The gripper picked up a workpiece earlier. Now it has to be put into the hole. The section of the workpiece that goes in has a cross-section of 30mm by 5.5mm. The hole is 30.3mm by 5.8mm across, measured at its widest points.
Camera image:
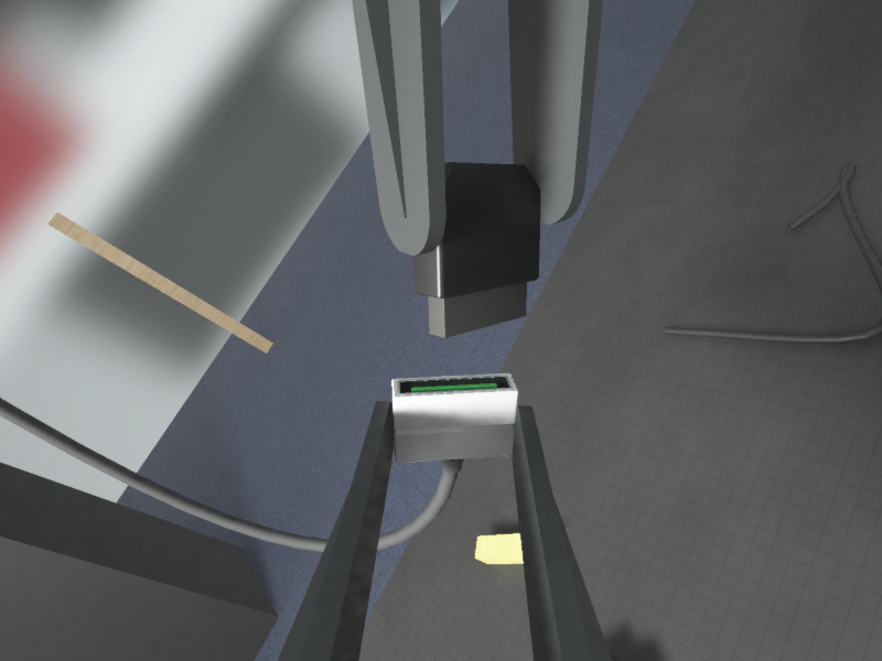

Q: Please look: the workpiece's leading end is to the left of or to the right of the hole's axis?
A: right
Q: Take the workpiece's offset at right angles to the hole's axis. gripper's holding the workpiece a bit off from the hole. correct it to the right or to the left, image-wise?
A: to the left
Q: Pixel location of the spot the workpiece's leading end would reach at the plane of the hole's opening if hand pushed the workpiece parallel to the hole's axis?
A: [477, 393]
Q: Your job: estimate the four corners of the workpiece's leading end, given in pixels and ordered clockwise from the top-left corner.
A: [429, 334], [510, 313], [526, 316], [444, 338]
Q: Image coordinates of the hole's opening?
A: [454, 384]
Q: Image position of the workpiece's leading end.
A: [480, 324]
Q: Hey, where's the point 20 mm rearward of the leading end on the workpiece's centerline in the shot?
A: [480, 245]
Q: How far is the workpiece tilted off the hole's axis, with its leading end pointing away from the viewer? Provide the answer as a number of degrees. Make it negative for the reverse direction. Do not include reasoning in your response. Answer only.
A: -12
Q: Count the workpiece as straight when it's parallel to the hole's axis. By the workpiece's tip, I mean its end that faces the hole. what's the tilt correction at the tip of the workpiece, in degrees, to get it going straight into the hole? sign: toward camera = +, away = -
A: -12°
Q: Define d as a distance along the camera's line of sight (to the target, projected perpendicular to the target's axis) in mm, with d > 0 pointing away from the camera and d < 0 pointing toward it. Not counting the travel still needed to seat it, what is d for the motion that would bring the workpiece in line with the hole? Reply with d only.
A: 3.6
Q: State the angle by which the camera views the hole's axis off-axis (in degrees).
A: 57
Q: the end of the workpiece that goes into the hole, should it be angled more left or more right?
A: left
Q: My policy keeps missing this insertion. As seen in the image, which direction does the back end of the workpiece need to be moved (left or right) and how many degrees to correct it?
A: Right, 3 degrees
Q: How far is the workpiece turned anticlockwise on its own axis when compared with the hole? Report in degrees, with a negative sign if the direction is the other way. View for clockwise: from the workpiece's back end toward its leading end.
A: 37
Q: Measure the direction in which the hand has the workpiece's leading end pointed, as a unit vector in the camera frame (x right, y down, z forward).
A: [0.02, 0.97, 0.25]
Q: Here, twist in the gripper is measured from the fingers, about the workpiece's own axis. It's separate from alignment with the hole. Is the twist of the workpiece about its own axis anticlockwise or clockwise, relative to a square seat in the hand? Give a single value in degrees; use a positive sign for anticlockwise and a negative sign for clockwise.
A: 9
